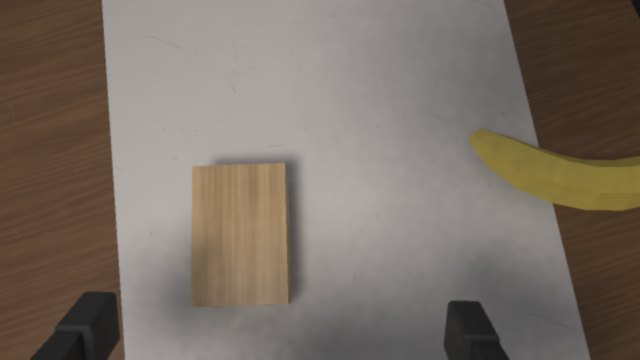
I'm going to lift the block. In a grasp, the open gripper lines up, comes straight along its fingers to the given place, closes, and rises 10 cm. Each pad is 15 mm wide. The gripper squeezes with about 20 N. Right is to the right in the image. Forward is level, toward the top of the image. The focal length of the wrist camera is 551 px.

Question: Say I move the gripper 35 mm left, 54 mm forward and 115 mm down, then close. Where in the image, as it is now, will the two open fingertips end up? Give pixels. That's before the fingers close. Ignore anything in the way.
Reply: [134, 209] and [326, 214]

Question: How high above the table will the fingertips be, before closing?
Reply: 25 mm

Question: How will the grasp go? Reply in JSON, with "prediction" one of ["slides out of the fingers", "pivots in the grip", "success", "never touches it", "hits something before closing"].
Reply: {"prediction": "success"}
